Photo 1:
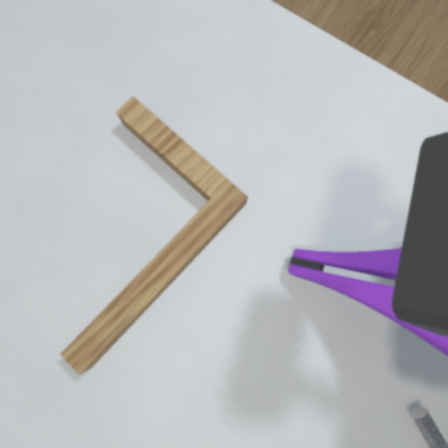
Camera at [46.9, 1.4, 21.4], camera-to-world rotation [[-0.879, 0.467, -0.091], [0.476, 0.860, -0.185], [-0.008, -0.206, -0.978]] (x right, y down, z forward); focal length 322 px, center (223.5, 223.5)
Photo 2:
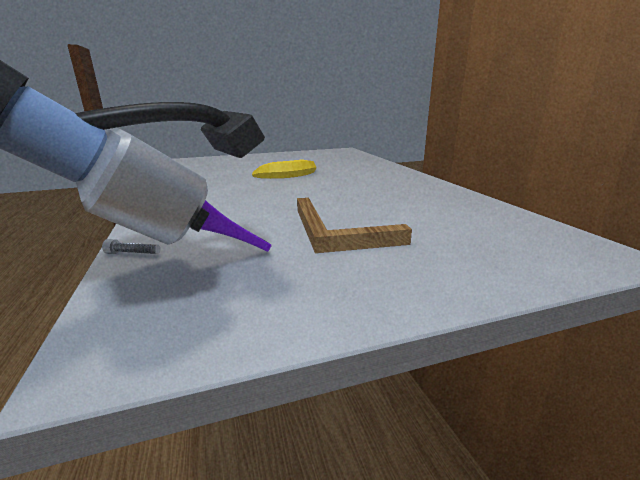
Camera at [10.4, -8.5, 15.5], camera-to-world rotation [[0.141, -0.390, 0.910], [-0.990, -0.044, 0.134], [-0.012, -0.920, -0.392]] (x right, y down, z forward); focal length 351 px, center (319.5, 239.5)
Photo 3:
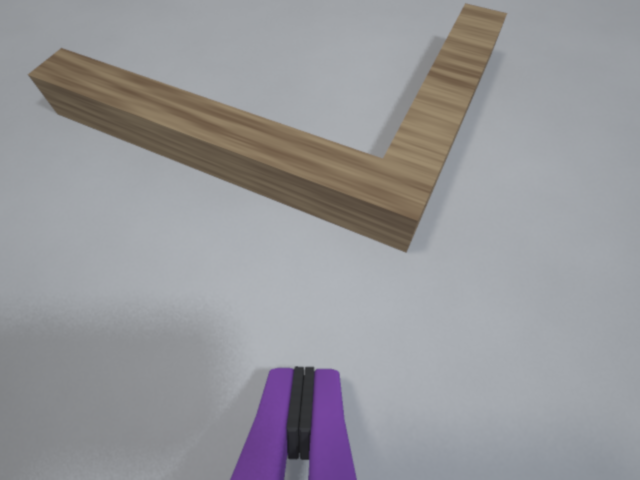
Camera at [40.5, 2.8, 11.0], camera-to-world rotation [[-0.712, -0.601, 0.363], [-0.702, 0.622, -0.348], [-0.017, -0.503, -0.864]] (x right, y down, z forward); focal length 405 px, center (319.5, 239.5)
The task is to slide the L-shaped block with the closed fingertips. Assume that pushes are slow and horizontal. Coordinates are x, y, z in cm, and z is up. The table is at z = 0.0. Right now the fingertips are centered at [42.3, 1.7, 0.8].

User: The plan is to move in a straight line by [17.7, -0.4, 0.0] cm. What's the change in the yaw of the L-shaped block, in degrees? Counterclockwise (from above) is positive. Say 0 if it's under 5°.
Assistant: 0

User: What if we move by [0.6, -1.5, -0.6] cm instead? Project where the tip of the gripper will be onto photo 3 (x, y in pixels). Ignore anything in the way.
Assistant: [330, 327]
